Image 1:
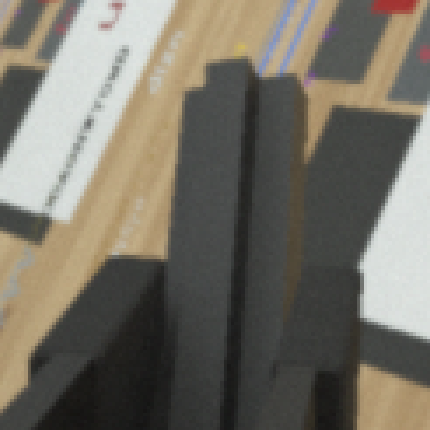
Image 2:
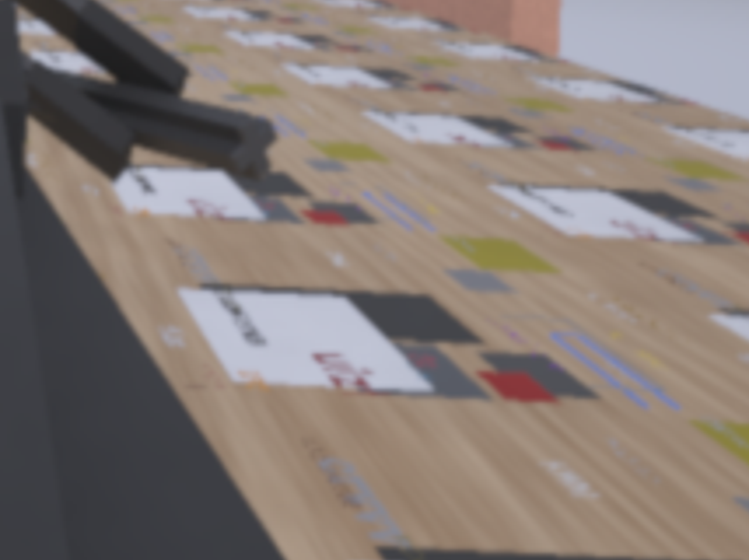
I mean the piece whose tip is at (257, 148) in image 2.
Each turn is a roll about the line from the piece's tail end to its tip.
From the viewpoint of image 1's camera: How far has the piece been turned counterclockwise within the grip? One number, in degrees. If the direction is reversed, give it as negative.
15

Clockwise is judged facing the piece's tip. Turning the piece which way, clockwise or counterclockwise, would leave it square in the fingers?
counterclockwise

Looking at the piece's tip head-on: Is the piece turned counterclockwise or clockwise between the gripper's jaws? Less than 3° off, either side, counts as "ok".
clockwise

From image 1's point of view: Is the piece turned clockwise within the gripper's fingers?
no
